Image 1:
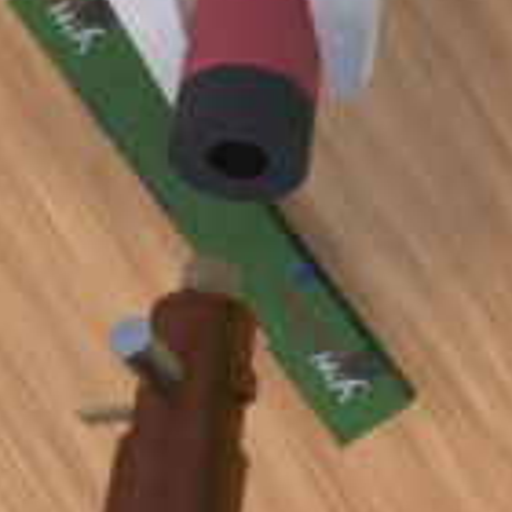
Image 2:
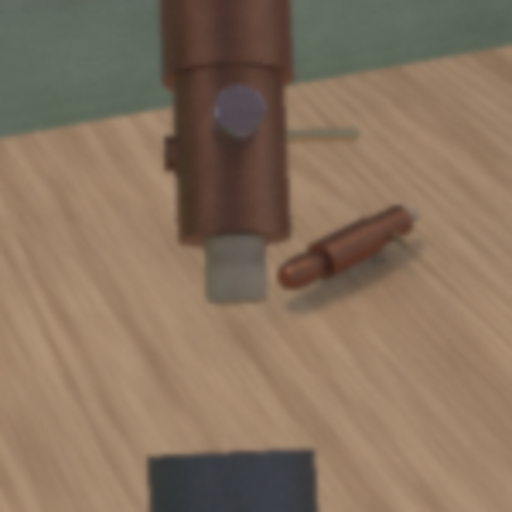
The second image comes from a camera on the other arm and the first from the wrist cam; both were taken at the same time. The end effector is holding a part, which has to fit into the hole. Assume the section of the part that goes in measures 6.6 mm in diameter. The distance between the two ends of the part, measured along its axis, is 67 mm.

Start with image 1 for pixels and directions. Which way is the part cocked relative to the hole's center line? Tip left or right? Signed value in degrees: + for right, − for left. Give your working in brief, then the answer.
Tip at (211, 270)
20 mm back along its center line: (186, 425)
If it were straight, that would be at (186, 425)
The difference has a component of 0.0 px left
At about 9.33 px/mm, that's 0.0 / 9.33 = 0.0 mm
Its rear end leans asin(0.0 / 20) = 0° that way
=> 0
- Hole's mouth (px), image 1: (237, 160)
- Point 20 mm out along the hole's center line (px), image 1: (215, 300)
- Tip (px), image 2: (237, 301)
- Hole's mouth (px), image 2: (231, 452)
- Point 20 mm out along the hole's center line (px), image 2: (223, 259)
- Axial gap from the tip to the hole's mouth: 15.5 mm
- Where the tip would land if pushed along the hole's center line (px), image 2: (243, 451)
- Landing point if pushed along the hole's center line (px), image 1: (229, 163)
